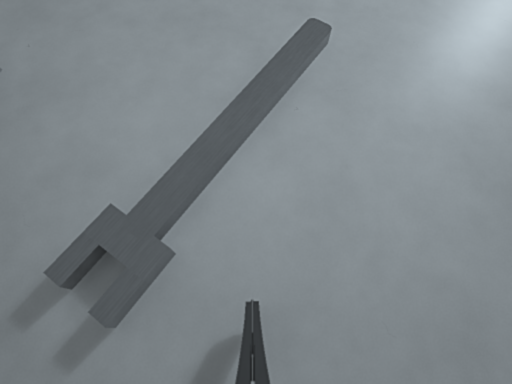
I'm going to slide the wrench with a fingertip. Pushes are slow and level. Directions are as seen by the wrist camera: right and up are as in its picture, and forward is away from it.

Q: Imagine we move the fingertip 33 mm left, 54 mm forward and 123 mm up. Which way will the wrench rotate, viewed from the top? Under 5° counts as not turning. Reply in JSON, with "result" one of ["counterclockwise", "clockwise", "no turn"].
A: {"result": "no turn"}

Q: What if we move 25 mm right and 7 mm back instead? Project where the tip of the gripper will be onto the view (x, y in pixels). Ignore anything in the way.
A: (298, 314)
